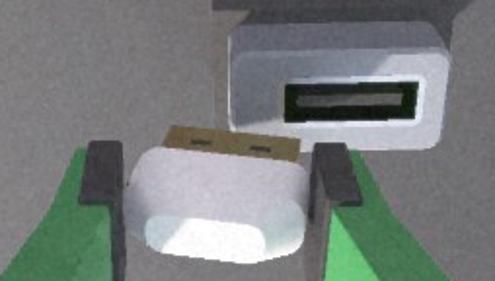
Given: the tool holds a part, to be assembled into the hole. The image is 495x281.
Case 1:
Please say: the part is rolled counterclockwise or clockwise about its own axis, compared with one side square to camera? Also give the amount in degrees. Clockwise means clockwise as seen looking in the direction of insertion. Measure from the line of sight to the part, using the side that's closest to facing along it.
counterclockwise, 15 deg
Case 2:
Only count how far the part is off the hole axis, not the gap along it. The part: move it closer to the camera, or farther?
Closer
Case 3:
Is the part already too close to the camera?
No
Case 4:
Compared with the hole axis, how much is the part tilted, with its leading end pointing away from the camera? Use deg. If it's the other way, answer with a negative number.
4
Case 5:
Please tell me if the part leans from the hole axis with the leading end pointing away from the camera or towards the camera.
away
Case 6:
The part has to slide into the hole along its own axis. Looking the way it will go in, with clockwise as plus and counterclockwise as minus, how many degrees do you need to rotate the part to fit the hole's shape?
-2°
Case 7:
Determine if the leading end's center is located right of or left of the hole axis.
left
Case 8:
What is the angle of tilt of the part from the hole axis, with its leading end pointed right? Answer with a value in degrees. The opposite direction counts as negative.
11
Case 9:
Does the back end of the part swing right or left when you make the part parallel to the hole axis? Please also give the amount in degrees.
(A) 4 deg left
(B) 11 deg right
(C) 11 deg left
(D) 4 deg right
B
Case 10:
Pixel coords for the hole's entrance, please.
(350, 102)
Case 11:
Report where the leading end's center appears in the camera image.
(235, 148)
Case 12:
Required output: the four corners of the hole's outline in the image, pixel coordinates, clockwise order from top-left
(284, 84), (419, 80), (415, 119), (283, 122)
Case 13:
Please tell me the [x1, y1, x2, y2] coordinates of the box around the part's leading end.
[171, 124, 301, 173]
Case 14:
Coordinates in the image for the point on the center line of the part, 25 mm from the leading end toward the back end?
(209, 223)
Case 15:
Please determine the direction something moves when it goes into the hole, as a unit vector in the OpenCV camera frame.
[-0.01, -0.51, 0.86]
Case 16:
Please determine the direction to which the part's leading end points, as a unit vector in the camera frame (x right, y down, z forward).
[0.19, -0.48, 0.86]
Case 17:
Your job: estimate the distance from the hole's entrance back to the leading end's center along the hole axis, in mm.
4.5 mm
